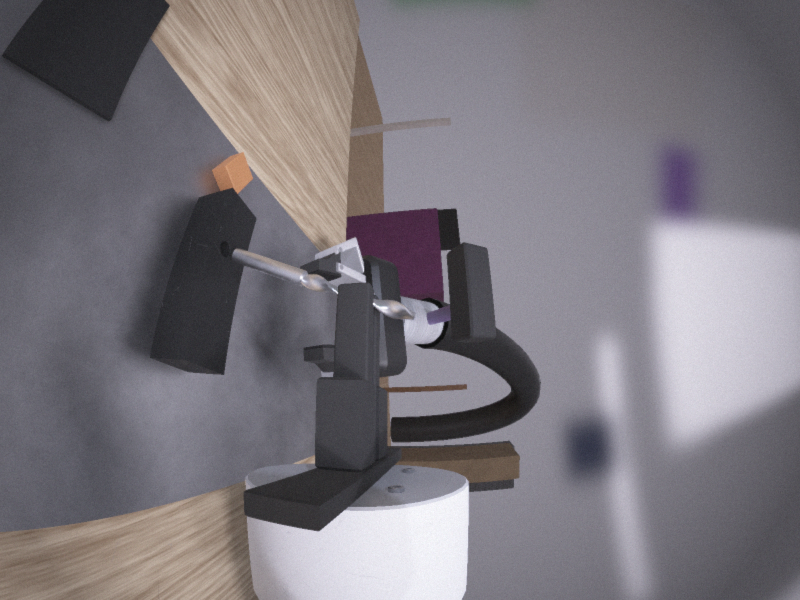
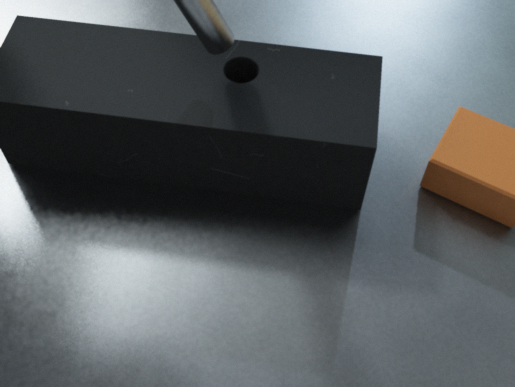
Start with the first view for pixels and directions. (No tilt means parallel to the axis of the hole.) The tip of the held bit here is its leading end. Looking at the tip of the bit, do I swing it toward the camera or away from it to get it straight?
Toward
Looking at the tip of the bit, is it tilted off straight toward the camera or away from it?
Away
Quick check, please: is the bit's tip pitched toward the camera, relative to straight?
No
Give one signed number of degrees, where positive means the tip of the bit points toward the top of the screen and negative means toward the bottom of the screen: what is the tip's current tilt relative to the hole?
21
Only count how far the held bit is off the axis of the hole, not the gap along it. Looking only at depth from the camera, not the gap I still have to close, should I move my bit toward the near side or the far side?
Toward the far side.
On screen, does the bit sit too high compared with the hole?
No
